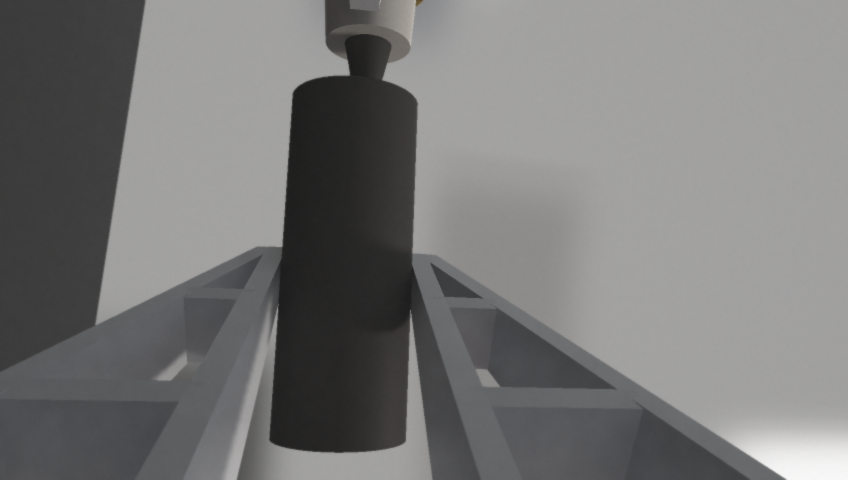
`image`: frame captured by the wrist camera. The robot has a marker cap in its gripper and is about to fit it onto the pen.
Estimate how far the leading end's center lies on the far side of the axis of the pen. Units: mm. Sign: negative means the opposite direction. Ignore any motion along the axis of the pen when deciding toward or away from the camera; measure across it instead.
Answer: +0.5
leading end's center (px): [355, 100]
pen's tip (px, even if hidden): [366, 85]
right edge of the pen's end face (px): [380, 86]
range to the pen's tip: 10.3 cm
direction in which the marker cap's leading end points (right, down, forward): [0.03, -0.99, 0.14]
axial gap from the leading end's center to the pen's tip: 2.7 mm
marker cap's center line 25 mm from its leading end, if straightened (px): [348, 248]
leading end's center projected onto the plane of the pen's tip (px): [356, 85]
